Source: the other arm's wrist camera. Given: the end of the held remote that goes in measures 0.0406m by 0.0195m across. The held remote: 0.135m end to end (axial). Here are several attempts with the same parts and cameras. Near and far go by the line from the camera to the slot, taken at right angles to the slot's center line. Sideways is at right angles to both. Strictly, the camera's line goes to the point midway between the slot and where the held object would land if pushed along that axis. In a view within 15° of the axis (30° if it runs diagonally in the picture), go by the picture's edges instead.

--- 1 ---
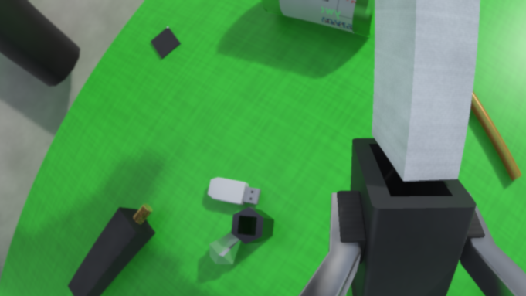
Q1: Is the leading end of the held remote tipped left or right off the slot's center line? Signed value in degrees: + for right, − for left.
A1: 0

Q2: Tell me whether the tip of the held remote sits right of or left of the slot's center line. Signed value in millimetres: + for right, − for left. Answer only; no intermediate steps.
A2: 1.0

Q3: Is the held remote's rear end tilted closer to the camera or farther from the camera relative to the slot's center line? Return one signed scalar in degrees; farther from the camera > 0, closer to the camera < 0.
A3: 0

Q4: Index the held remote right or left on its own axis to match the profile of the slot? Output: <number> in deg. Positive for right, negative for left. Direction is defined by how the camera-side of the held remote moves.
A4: -4

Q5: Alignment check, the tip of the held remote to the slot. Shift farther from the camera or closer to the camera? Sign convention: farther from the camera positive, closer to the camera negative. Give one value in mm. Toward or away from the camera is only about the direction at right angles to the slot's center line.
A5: -4.5
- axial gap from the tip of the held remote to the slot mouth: 2.3 mm

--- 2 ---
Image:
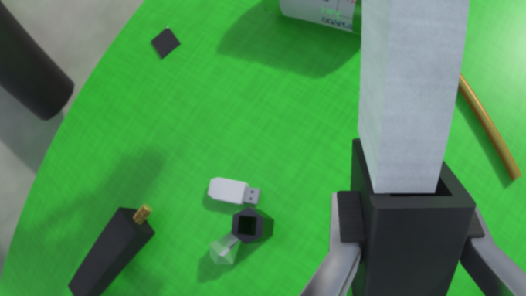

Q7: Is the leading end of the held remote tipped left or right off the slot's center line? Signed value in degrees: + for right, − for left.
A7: -2

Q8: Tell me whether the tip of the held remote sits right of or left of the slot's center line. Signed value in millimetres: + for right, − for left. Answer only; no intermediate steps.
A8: -5.4

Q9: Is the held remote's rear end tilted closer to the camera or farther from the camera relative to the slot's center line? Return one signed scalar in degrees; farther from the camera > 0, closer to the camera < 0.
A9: -7

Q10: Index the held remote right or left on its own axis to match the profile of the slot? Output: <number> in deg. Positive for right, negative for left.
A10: 0
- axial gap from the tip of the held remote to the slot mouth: 2.7 mm

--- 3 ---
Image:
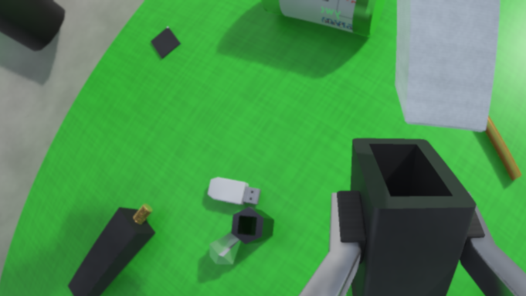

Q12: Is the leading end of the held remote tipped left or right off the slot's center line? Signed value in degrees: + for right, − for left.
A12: 0

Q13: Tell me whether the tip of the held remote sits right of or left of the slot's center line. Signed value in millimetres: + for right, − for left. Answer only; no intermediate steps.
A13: 6.2

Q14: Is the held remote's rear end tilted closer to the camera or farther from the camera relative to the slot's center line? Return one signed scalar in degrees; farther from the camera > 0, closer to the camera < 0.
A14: 0

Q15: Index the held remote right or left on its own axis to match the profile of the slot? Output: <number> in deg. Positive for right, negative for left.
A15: 11

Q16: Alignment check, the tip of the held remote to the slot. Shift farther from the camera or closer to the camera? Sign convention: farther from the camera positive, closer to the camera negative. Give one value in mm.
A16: 15.2
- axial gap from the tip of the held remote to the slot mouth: 27.3 mm

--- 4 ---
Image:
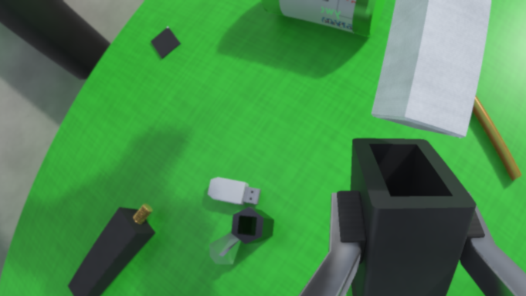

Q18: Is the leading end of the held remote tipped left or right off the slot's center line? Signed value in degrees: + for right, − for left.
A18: -8

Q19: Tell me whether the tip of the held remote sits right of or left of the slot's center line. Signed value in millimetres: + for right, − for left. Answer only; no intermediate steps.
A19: 0.2

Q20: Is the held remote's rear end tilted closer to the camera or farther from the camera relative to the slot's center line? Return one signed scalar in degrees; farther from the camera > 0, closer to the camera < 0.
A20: 20

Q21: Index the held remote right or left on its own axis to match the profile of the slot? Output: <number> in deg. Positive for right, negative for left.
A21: 0

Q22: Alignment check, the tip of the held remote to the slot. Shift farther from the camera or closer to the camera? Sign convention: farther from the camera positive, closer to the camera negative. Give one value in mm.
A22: 2.9
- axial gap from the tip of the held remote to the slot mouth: 16.5 mm

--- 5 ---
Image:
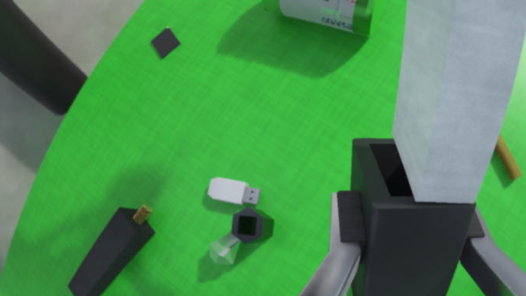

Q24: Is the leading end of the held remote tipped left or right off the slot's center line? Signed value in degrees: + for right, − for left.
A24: -4

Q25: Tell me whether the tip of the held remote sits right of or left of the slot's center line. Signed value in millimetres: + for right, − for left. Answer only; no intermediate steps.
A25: 7.9

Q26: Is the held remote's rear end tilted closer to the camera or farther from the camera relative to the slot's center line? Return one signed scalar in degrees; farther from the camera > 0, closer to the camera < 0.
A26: -7

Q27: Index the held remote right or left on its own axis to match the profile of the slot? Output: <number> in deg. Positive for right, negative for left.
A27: 2

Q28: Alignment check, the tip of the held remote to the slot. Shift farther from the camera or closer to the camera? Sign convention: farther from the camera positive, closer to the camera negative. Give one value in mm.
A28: 3.6
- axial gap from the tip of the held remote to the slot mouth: 3.2 mm

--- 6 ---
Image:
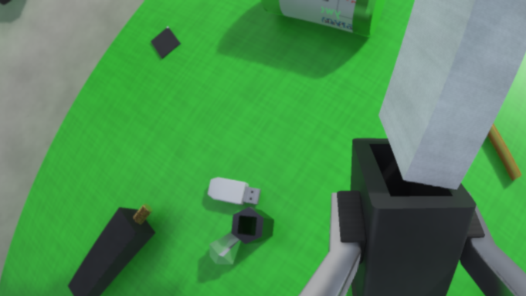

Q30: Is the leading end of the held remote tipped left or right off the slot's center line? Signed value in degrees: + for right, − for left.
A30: -15

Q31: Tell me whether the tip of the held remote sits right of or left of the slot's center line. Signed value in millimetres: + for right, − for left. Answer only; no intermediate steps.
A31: 2.0

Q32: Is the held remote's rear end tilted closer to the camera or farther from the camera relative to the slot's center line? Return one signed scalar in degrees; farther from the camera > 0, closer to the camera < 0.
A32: -6

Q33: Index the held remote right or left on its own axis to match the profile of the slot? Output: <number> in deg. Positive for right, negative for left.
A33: -2

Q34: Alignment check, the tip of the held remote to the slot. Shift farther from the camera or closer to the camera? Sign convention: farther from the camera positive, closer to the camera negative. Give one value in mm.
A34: -1.2
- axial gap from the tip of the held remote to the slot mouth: 6.2 mm

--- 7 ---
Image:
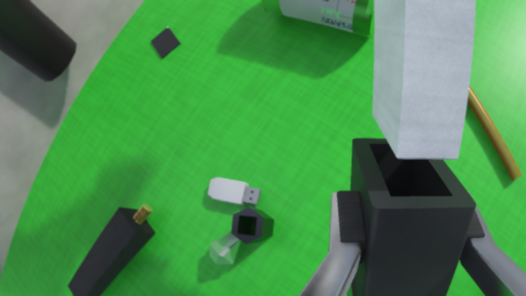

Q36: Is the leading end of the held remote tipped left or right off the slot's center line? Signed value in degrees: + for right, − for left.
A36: 0

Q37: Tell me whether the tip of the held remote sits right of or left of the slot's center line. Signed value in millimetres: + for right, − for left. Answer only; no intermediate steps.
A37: 0.0

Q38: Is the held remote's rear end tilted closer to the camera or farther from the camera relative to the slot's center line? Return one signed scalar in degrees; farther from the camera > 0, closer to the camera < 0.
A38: 0

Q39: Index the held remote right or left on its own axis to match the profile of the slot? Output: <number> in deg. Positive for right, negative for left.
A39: 0

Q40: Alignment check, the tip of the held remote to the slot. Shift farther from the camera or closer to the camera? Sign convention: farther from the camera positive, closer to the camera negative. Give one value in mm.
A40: 0.0
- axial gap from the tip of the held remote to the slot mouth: 11.8 mm

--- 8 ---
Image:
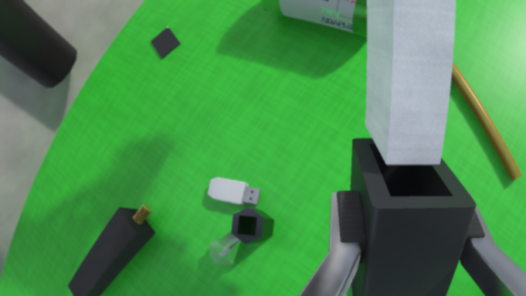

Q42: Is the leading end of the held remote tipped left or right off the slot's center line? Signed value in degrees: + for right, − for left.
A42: 0

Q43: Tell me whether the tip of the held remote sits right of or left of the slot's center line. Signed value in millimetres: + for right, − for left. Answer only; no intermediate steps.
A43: -3.9

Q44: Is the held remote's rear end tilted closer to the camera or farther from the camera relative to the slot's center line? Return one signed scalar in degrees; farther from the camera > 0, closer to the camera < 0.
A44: 0

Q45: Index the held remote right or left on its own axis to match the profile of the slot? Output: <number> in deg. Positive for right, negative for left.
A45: -1

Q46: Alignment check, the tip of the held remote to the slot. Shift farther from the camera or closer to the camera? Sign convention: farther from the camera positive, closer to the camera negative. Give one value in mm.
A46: -12.8
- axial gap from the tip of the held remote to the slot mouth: 3.1 mm
